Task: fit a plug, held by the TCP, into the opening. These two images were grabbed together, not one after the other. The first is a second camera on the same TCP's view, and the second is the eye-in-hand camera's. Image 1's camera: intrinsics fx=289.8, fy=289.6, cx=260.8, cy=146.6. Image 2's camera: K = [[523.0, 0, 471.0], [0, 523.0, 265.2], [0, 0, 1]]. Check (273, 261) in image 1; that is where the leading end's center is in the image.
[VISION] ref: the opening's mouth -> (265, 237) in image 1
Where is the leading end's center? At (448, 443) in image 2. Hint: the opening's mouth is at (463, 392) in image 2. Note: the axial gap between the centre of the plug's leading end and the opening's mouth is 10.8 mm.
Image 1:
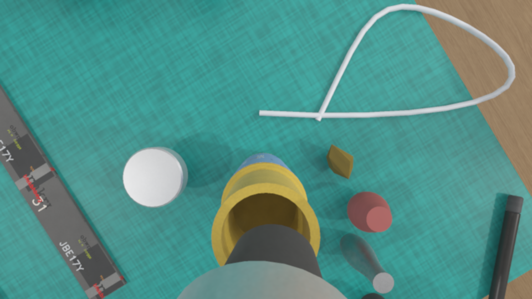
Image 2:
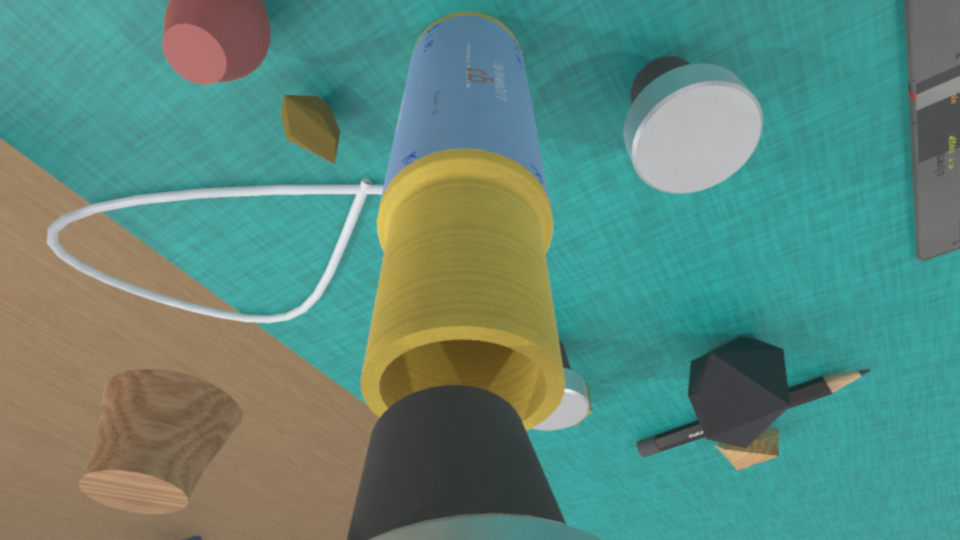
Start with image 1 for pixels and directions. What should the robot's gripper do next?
Swing the plug's back end 7° to the right and 13° toward the viewer, pivoting on its leading end. Move the plug 1.8 mm to the left and 3.1 mm toward the viewer. Then guide it straight in.

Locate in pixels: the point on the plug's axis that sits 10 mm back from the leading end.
(271, 288)

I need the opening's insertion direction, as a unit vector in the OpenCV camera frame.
[0.00, -0.03, 1.00]

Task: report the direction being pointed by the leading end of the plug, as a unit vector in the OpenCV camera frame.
[0.11, -0.26, 0.96]

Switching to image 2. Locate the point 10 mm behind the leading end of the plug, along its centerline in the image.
(453, 504)

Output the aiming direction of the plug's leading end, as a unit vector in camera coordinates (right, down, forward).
[-0.11, -0.49, 0.87]

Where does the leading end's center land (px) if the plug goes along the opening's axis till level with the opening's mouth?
(450, 381)

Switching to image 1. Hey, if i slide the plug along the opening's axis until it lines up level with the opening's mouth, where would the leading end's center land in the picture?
(272, 246)

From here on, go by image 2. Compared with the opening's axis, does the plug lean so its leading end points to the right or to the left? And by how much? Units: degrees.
6° left

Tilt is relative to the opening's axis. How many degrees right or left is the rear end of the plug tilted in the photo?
6° right.

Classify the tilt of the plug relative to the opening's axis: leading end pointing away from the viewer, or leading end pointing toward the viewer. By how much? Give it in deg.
14° away
